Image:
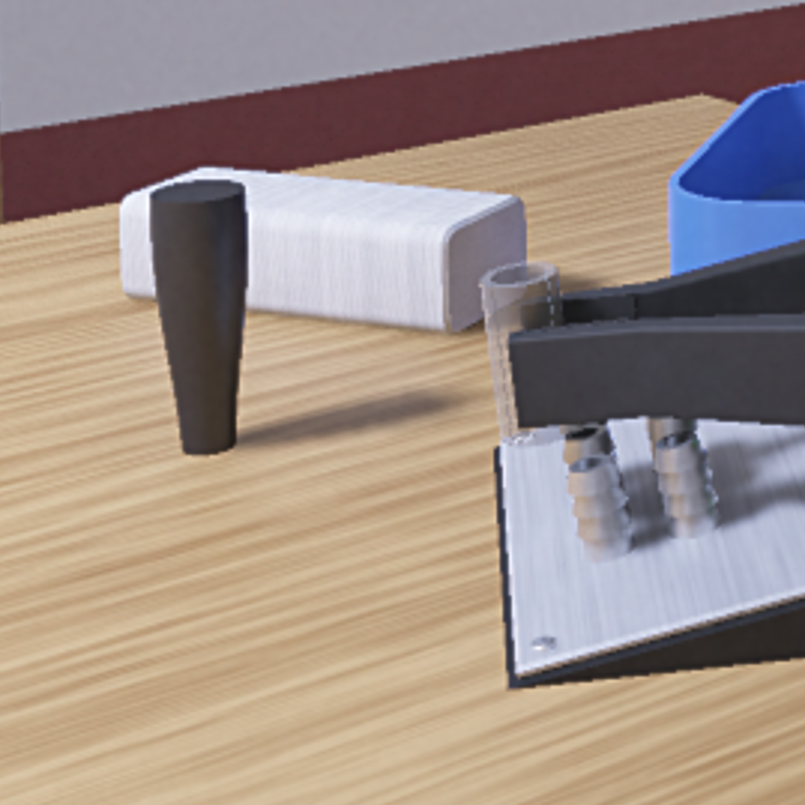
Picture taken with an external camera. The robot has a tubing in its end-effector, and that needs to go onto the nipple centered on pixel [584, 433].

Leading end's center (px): (539, 432)
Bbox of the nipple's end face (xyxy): [564, 424, 605, 442]
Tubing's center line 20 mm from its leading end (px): (527, 339)
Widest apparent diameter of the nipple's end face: 43 px
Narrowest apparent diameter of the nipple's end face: 14 px
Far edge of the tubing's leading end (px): (536, 419)
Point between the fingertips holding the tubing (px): (520, 362)
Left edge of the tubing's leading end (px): (501, 439)
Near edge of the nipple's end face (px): (586, 440)
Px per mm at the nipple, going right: 5.0
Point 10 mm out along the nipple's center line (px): (574, 387)
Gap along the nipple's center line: 2.1 mm
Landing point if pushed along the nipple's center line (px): (541, 442)
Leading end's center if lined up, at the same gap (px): (582, 423)
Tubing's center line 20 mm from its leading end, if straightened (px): (518, 340)
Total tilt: 5°
